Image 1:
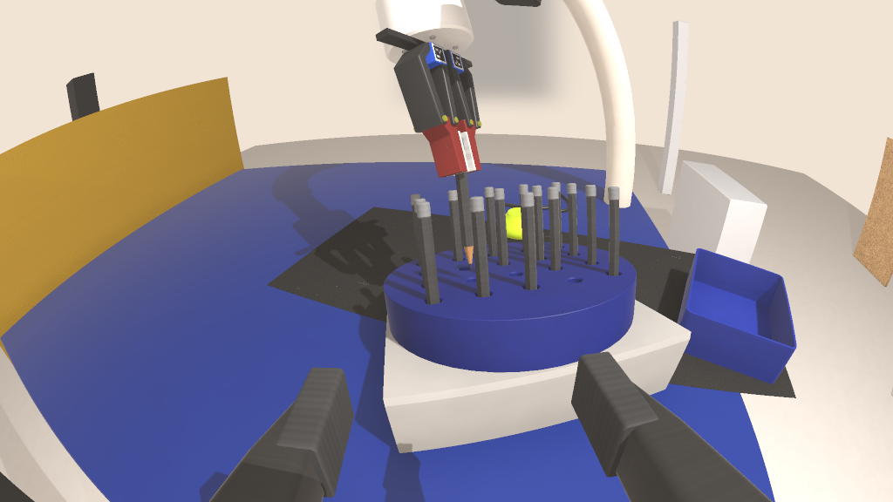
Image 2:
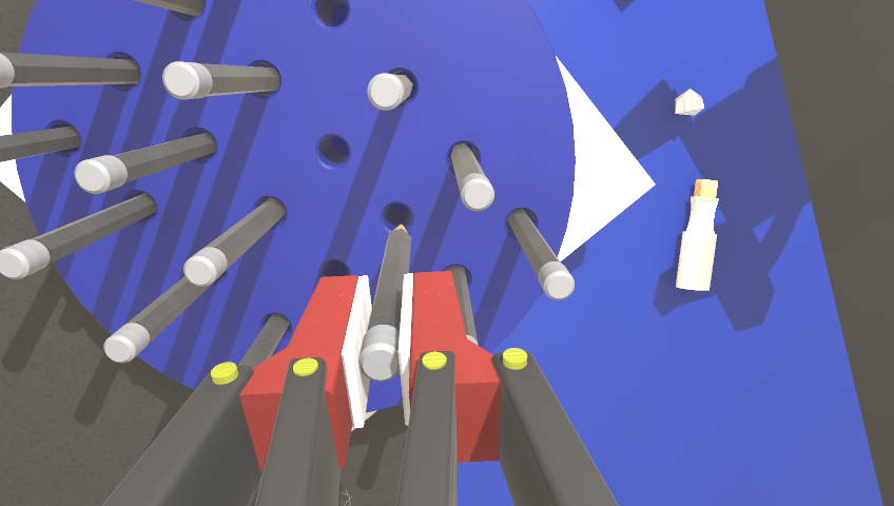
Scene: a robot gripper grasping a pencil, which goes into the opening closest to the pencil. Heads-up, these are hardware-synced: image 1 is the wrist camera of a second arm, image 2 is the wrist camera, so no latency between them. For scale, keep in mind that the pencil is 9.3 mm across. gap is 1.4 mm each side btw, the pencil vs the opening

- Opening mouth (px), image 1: [473, 279]
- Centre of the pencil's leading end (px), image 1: [470, 269]
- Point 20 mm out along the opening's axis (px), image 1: [471, 256]
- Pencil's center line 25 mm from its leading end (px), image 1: [467, 239]
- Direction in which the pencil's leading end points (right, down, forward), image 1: [0.11, 0.97, 0.23]
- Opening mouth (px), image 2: [396, 218]
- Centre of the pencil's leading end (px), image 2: [401, 224]
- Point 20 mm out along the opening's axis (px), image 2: [393, 231]
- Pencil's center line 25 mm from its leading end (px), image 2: [398, 244]
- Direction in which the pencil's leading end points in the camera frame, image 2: [-0.04, -0.33, 0.94]
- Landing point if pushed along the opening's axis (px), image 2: [402, 218]
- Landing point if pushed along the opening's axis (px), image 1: [471, 280]
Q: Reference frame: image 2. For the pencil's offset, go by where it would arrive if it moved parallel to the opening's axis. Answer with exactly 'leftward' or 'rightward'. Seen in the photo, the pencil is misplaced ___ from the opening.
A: rightward
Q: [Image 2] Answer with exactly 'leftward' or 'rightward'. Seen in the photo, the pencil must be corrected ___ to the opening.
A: leftward
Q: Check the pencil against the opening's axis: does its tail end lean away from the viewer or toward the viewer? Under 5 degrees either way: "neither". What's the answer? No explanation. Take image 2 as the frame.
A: neither
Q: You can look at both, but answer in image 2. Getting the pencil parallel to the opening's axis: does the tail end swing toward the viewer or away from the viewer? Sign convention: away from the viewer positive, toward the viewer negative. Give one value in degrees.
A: -1
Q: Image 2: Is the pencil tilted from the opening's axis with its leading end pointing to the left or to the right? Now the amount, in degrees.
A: 1 degree left
